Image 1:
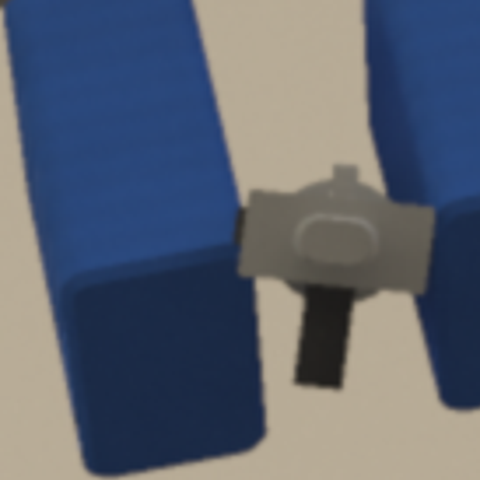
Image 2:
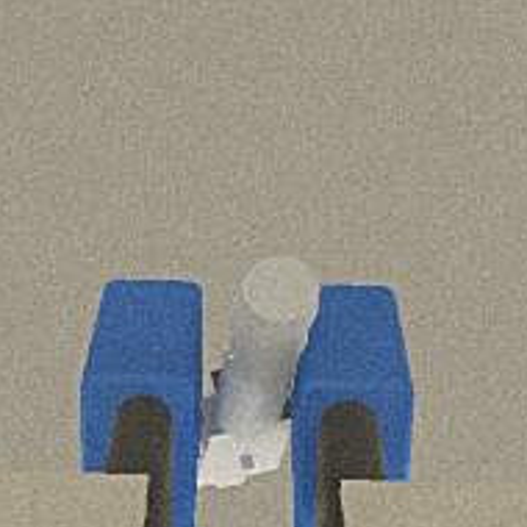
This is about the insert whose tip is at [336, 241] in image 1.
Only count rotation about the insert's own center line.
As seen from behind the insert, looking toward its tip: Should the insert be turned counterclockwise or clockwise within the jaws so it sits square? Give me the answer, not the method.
clockwise
